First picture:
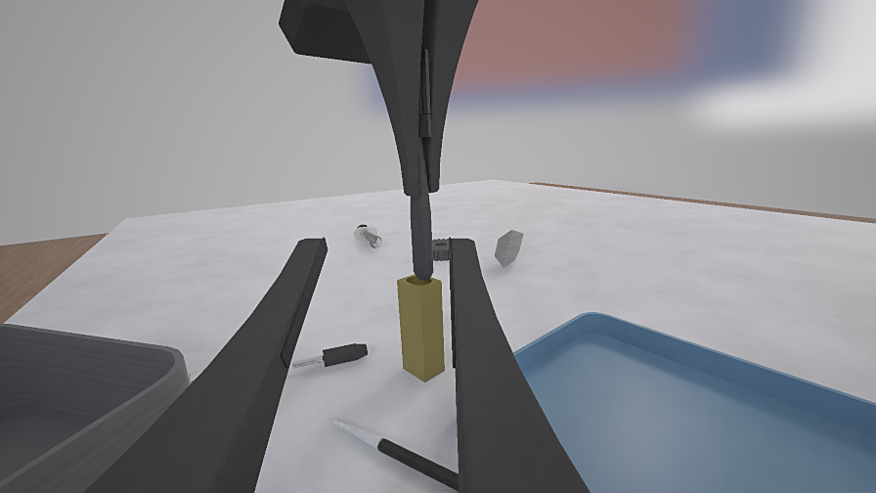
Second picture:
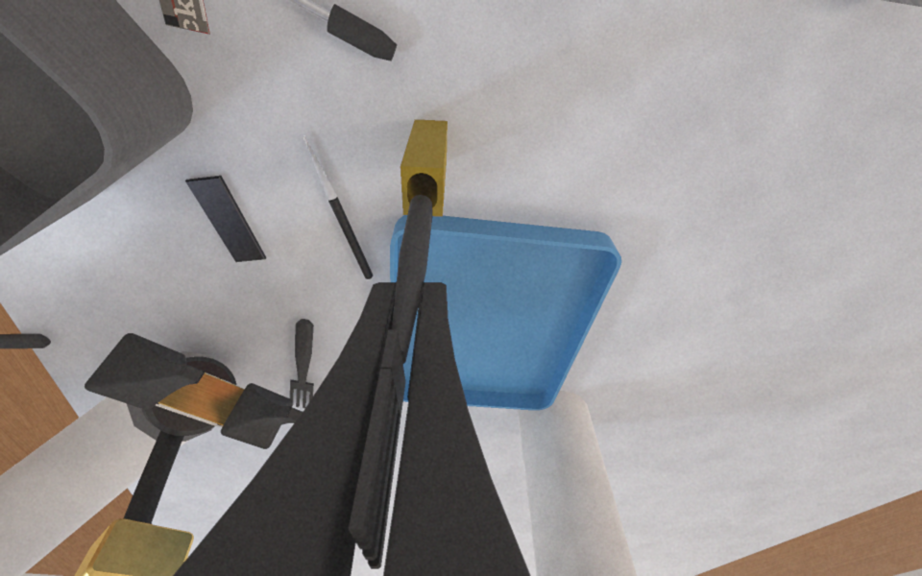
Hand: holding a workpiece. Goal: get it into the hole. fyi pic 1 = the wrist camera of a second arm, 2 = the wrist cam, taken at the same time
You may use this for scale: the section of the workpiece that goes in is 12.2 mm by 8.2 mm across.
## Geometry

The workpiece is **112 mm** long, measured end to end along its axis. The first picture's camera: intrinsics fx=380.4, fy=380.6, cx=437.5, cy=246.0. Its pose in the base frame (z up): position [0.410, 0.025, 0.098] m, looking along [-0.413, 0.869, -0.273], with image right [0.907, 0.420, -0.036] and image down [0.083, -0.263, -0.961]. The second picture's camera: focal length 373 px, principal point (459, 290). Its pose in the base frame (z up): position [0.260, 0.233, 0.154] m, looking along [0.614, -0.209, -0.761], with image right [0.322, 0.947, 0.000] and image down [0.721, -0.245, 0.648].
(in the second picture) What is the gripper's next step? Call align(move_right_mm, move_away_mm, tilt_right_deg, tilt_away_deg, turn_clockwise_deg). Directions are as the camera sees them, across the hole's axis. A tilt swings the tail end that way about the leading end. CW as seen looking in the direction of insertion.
align(-0.7, -4.0, 0, 0, 3)

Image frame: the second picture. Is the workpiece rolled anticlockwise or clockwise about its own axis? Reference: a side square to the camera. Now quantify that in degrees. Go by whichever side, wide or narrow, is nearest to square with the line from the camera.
12° anticlockwise
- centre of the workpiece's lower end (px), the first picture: (423, 278)
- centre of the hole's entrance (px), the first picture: (419, 280)
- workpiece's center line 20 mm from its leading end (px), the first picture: (421, 243)
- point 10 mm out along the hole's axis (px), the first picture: (418, 263)
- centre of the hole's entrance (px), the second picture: (422, 192)
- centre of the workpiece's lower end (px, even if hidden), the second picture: (422, 204)
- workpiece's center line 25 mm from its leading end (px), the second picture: (416, 240)
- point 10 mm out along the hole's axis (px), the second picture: (420, 205)
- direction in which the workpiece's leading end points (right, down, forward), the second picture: [0.00, -0.65, 0.76]
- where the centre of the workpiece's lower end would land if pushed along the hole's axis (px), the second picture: (422, 202)
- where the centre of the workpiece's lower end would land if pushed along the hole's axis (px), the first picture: (423, 282)
